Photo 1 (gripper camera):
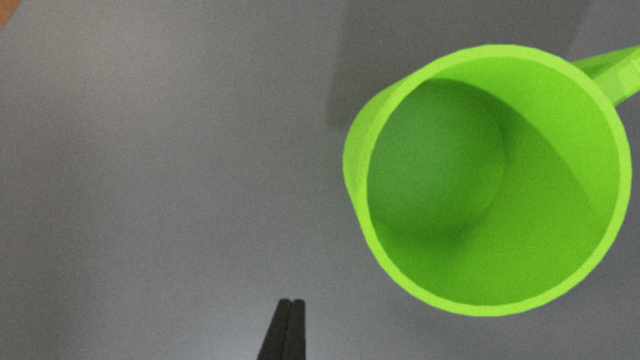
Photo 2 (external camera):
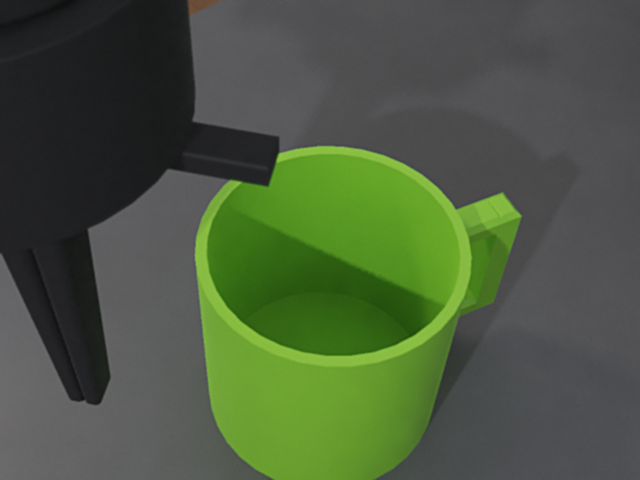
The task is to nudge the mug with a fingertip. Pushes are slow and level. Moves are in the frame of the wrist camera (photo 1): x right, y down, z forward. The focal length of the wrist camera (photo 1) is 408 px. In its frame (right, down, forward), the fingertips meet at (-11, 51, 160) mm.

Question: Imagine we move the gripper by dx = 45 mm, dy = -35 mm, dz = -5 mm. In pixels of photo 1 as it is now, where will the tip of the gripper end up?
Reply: (409, 224)

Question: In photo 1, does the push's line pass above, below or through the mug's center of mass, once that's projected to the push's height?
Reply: Through it

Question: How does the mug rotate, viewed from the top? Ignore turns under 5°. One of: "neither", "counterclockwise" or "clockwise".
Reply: neither
